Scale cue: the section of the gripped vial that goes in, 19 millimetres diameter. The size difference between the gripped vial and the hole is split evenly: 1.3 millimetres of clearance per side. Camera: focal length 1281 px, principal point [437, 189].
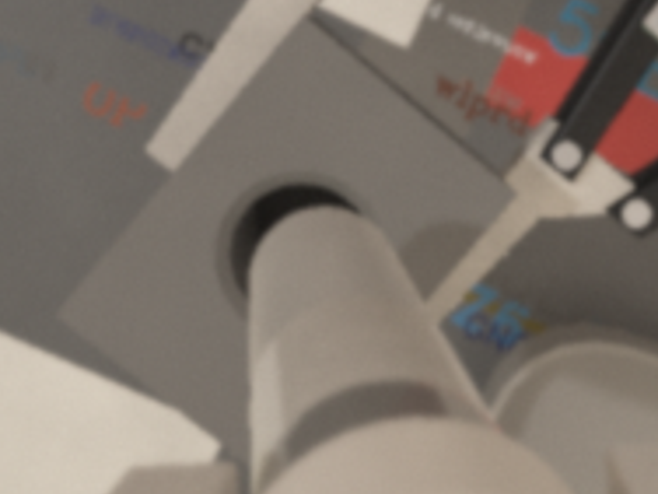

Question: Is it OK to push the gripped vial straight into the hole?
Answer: No. Swing the gripped vial's tail end 5° left, pivoting on its tip. Shift the gripped vial 0.0043 m left and 0.0016 m down in the image. Then guide it straight in.
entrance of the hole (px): [301, 256]
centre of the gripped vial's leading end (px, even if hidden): [324, 278]
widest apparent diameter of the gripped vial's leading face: 133 px
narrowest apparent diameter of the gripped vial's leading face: 128 px
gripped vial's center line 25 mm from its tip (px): [337, 327]
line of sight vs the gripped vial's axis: 13°
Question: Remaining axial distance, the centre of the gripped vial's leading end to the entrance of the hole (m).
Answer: Unclear from nearly end-on: roughly 0.0140 to 0.0340 m. A look from the side would settle it.
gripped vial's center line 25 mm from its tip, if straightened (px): [315, 322]
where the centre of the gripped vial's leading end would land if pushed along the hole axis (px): [330, 245]
